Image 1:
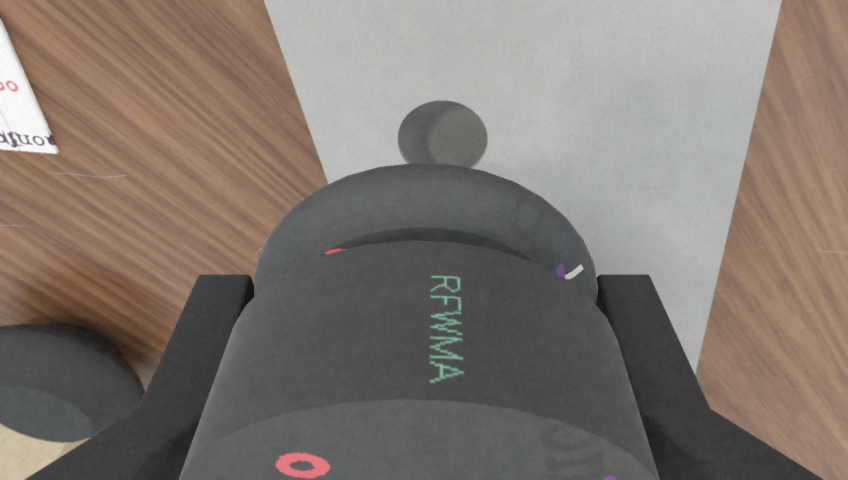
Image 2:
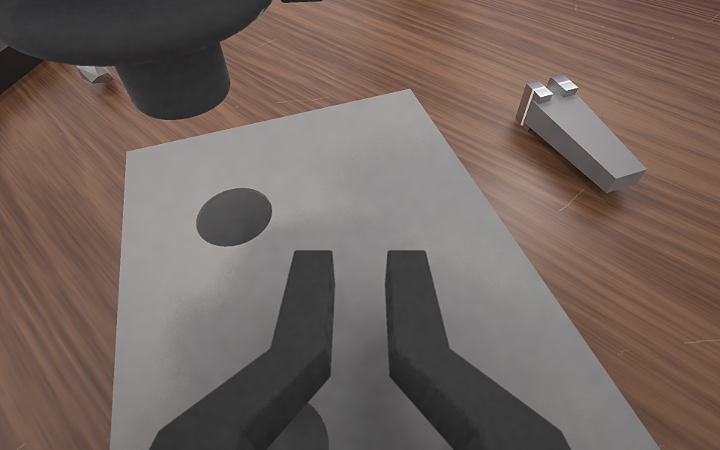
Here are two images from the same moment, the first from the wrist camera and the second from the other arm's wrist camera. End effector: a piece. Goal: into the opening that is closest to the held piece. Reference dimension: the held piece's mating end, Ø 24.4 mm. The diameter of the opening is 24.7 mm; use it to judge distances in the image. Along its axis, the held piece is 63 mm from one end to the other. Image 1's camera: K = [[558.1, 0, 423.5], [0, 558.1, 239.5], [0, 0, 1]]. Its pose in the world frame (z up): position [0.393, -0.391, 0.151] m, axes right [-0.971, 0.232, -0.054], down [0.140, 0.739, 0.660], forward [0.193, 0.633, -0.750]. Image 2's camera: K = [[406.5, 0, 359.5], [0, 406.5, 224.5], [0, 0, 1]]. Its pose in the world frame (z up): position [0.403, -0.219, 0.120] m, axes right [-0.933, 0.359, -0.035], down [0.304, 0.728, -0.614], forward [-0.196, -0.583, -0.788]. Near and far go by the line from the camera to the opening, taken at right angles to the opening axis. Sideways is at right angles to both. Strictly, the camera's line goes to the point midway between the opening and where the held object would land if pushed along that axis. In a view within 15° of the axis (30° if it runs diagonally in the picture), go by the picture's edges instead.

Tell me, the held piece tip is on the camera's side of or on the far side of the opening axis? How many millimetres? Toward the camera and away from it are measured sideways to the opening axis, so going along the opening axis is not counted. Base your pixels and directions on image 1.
Camera's side, 8 mm

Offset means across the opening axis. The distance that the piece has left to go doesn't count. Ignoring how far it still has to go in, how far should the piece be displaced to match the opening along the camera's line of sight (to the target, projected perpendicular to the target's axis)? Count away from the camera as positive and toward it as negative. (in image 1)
+8 mm

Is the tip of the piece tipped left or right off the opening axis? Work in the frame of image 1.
Left

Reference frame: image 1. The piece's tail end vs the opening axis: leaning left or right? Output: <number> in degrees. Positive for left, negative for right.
-2
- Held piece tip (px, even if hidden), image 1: (427, 212)
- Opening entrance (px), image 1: (442, 141)
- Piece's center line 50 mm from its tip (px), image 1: (421, 432)
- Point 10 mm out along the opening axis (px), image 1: (441, 162)
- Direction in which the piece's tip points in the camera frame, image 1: [0.02, -0.66, 0.75]
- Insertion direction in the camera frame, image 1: [0.05, -0.66, 0.75]
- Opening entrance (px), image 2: (234, 215)
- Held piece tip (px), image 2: (183, 92)
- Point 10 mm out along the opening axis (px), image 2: (225, 194)
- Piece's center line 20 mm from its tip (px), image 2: (152, 12)
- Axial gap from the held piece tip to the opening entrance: 41 mm
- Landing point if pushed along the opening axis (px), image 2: (229, 198)
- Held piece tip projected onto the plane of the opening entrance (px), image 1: (435, 115)
